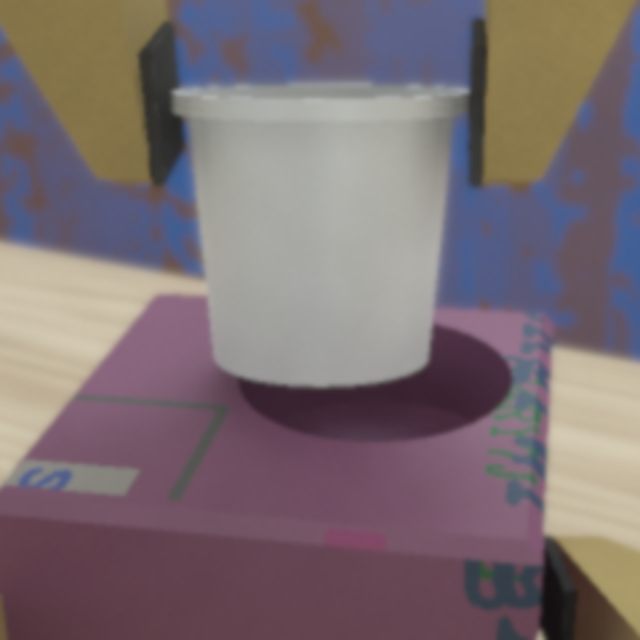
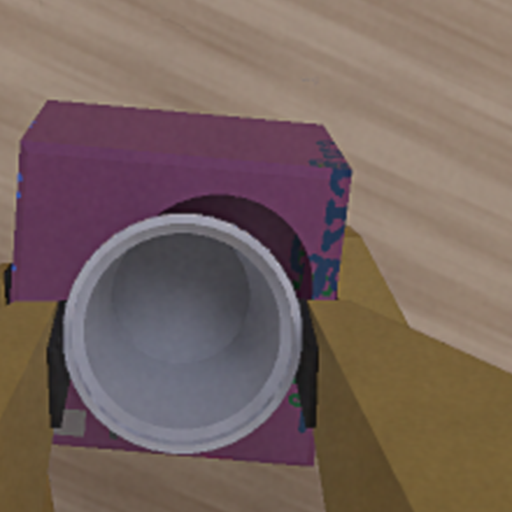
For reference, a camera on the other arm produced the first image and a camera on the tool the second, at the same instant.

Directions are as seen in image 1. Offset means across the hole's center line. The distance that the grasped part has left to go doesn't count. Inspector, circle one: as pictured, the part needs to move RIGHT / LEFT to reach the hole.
Right

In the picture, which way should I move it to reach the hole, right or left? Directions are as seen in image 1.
right

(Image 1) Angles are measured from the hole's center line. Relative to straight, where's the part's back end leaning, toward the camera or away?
It's leaning away from the camera.

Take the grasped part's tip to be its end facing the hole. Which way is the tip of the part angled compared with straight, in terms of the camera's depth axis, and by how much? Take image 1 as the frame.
Toward the camera, 11°
